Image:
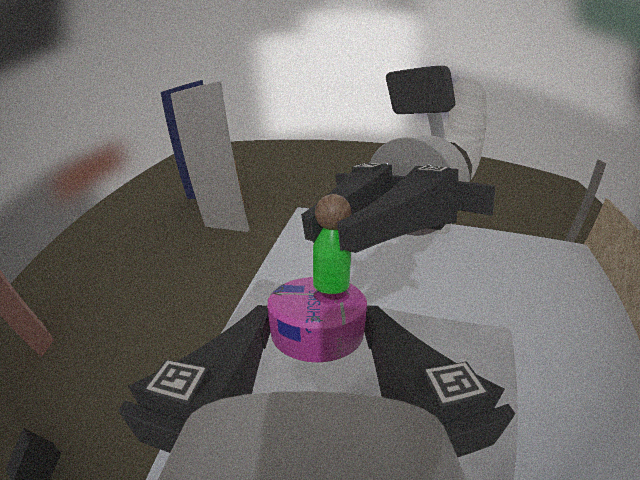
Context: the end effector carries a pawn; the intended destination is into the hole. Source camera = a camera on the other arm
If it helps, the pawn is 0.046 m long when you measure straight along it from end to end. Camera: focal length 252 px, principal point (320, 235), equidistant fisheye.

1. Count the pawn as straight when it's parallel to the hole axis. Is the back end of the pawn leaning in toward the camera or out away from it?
toward

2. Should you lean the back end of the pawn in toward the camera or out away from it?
away
